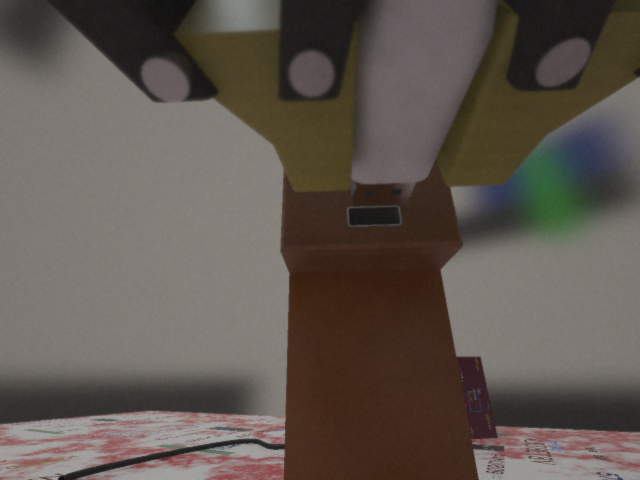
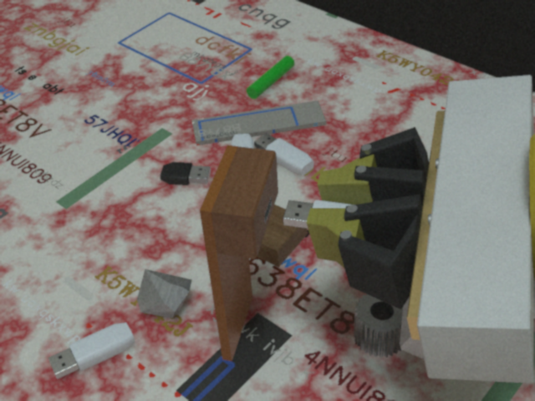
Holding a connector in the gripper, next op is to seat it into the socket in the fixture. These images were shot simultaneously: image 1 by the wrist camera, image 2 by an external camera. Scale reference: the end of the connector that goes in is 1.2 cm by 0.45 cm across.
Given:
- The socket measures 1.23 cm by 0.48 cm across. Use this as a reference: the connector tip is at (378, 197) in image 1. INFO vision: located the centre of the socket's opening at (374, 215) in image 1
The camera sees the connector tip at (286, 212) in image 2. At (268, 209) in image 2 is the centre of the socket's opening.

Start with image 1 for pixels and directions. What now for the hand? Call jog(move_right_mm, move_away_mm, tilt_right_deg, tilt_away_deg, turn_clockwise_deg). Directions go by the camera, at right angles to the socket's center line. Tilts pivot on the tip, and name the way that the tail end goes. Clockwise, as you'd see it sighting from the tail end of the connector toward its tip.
jog(0.0, 0.0, 0, 0, 0)
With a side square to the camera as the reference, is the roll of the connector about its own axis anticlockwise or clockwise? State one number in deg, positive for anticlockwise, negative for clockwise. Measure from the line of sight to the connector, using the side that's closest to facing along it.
+16.8
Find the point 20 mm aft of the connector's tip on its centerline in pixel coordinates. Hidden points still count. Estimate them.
(394, 132)
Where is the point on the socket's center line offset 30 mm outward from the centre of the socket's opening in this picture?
(396, 124)
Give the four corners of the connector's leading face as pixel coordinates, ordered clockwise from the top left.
(350, 190), (404, 188), (407, 205), (351, 207)
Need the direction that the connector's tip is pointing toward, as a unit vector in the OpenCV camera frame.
[0.04, 0.41, 0.91]
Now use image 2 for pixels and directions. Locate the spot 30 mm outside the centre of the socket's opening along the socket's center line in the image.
(333, 218)
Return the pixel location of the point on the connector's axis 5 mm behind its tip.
(296, 213)
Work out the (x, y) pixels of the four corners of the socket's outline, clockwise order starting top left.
(271, 196), (271, 204), (265, 223), (264, 215)
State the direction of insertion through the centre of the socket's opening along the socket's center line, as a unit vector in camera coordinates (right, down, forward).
[-0.97, -0.13, 0.20]
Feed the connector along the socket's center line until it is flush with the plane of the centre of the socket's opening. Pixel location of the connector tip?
(268, 209)
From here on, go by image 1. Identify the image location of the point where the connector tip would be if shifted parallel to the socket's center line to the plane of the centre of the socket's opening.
(374, 215)
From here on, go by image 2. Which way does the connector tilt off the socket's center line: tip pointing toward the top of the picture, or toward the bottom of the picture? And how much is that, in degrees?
0.1° up
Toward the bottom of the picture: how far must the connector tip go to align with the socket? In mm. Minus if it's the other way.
0
